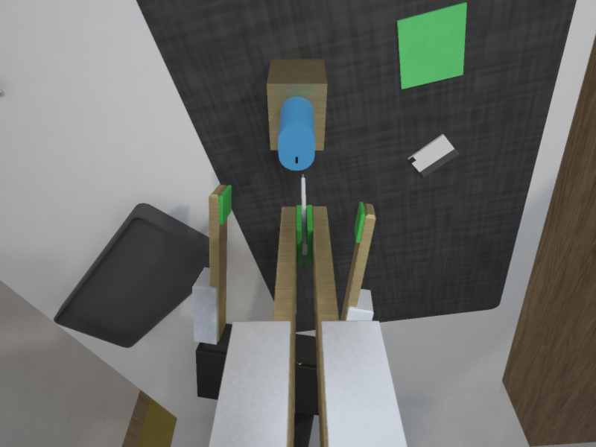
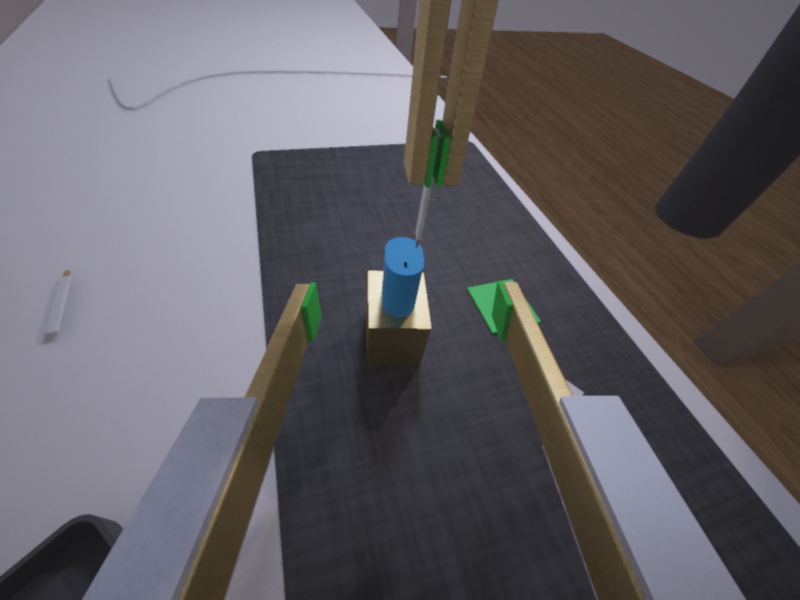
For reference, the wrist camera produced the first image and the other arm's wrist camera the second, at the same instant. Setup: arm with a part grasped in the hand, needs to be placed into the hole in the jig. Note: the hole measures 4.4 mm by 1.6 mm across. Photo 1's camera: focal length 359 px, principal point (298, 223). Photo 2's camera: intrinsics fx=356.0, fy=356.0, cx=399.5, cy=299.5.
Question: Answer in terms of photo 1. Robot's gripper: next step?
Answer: Move the part 3.5 mm to the left and 0.9 mm toward the viewer. Then slide it straight in.
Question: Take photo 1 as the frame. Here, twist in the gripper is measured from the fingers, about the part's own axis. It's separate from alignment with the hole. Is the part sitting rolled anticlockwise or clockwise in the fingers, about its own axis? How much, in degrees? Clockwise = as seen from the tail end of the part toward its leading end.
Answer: Hard to tell from this view: somewhere between 28 degrees clockwise and 12 degrees anticlockwise. A closer look or another angle would help.
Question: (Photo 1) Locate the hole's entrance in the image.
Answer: (296, 160)
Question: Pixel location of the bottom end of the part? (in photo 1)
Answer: (303, 175)
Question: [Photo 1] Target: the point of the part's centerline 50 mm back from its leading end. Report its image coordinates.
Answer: (304, 239)
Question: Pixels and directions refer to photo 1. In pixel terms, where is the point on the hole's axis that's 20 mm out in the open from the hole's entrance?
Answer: (296, 180)
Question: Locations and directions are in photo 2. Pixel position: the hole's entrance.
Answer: (405, 265)
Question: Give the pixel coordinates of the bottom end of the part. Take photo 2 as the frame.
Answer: (416, 247)
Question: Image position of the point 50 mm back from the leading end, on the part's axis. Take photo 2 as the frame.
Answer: (434, 148)
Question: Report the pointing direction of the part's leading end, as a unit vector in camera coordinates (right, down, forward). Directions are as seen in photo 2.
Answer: [-0.11, 0.64, 0.76]
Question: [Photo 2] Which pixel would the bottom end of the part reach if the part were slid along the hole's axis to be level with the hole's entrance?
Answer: (412, 266)
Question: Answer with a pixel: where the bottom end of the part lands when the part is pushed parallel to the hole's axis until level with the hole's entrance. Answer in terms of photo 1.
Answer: (302, 161)
